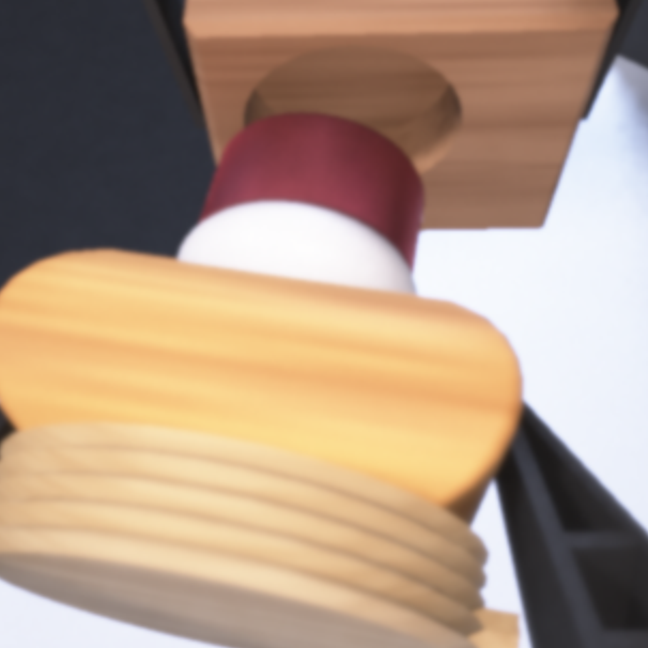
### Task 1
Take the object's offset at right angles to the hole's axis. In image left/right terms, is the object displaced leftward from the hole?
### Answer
Yes

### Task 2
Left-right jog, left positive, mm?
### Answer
-4.6 mm

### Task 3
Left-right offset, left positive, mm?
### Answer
4.6 mm

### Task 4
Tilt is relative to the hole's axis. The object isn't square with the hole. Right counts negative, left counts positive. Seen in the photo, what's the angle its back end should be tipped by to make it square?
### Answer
-11°

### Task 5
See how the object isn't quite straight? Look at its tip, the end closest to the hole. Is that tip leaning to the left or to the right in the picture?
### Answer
Right

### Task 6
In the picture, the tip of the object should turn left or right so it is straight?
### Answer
left

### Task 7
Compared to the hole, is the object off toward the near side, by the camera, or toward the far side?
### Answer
Toward the far side, 2.8 mm.

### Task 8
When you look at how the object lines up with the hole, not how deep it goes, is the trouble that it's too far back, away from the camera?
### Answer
Yes
